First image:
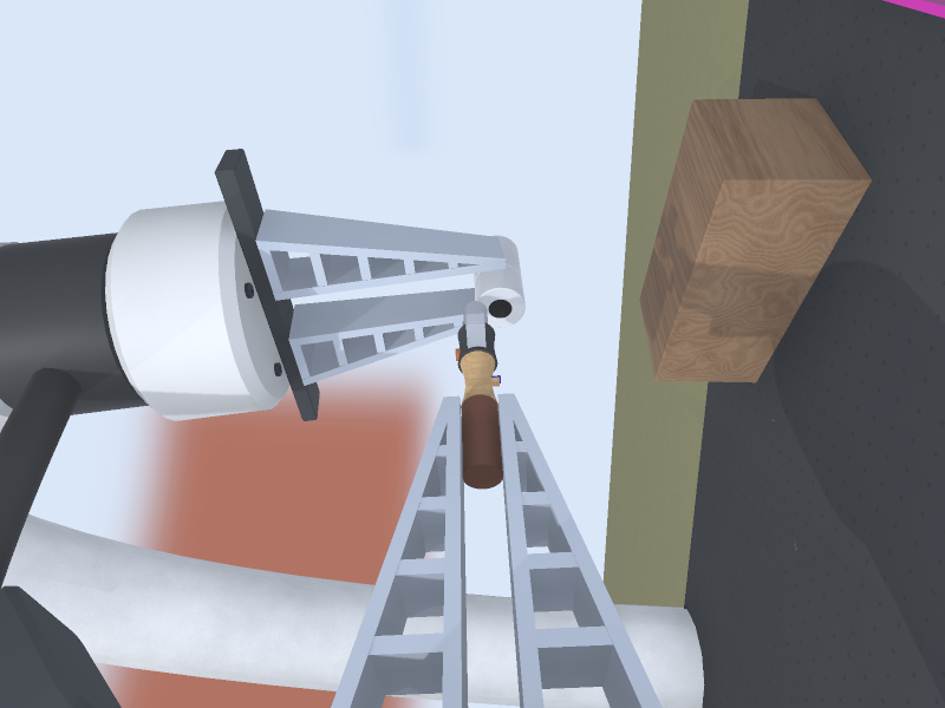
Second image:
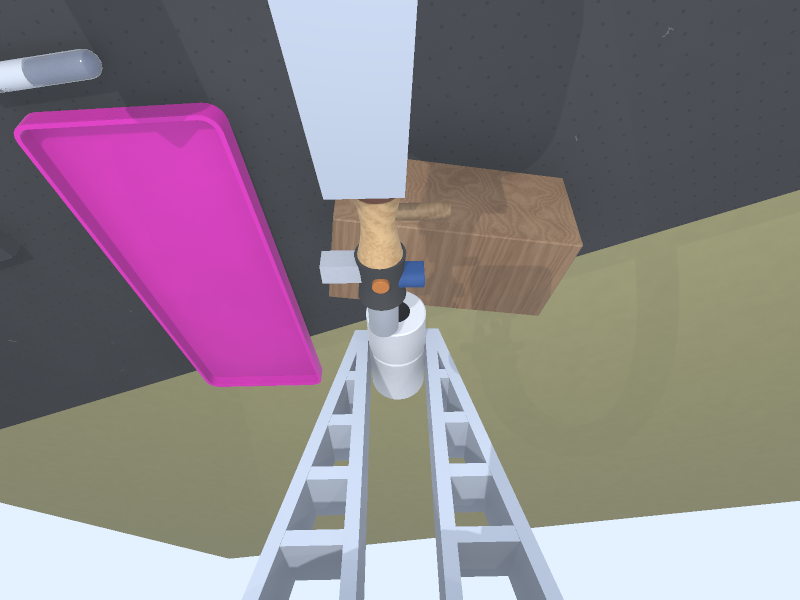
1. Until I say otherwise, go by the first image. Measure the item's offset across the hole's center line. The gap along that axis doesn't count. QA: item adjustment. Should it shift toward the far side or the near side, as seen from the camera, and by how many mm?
Far side, 3.2 mm

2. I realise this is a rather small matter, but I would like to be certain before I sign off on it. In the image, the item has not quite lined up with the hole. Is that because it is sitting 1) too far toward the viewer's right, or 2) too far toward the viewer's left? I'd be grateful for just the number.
2

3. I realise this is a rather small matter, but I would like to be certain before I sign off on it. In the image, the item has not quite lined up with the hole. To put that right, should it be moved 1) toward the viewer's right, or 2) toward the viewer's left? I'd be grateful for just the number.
1
